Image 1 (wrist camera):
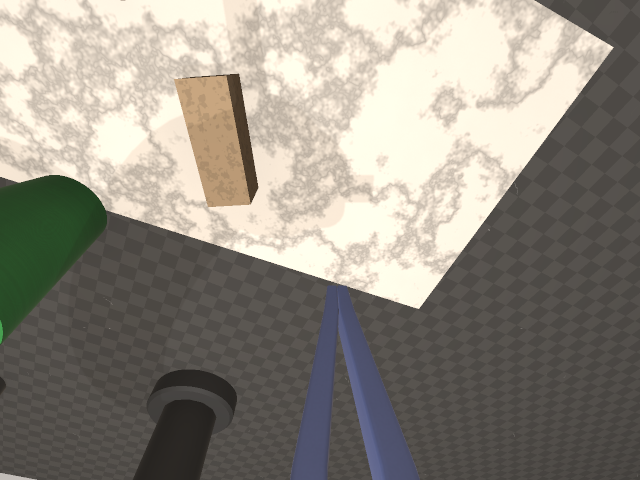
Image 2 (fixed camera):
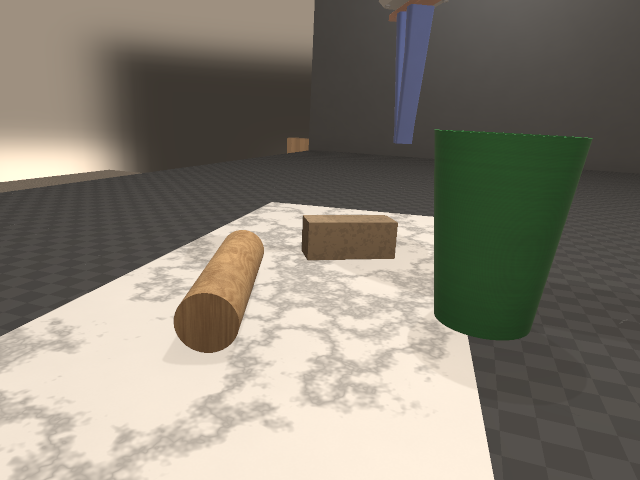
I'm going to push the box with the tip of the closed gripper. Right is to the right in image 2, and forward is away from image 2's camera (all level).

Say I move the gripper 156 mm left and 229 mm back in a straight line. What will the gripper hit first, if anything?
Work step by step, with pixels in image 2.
Path of the gripper's tip: (402, 143) to (139, 153)
Height above the table: 88 mm to 88 mm
Nothing is in the way.
Answer: Nothing
